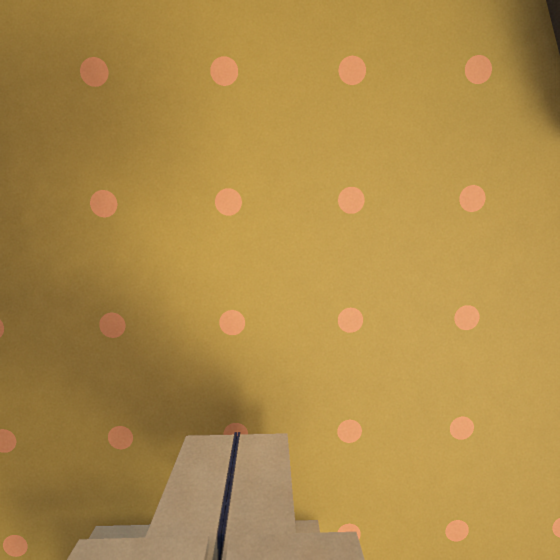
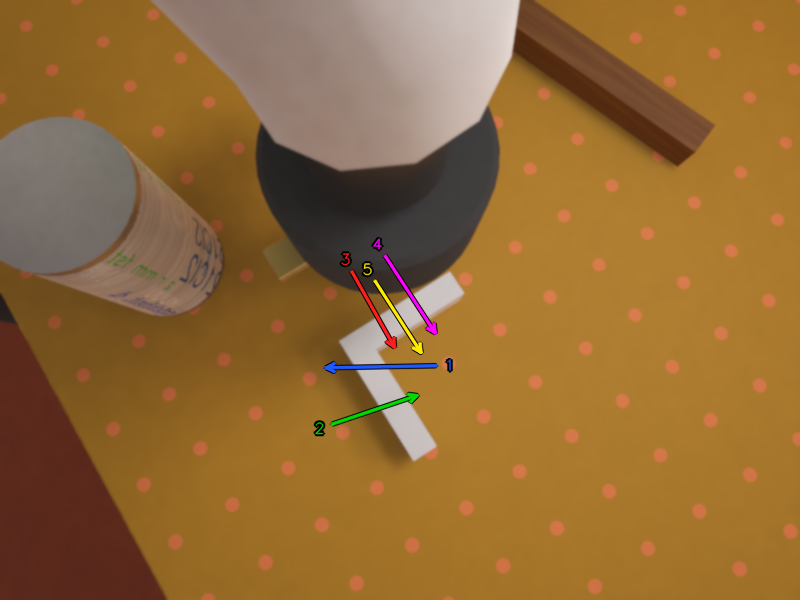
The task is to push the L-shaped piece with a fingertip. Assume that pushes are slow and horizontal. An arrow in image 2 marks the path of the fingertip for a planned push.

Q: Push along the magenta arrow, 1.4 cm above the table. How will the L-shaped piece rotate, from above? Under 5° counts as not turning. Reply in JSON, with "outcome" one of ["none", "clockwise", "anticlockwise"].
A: {"outcome": "clockwise"}
